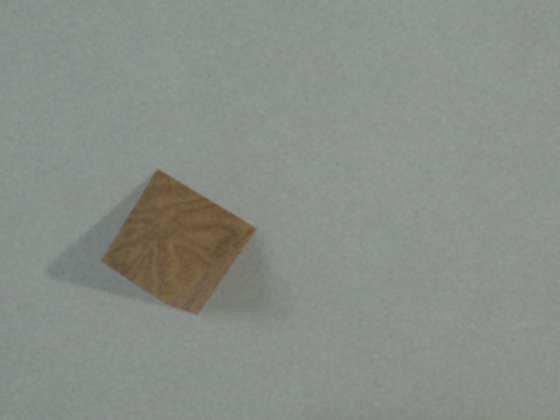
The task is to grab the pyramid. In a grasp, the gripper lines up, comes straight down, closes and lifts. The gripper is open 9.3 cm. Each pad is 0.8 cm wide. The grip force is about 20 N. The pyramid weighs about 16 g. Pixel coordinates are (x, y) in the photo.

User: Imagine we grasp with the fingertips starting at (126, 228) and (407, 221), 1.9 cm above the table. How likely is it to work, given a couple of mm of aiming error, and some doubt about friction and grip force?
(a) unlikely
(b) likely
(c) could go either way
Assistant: a
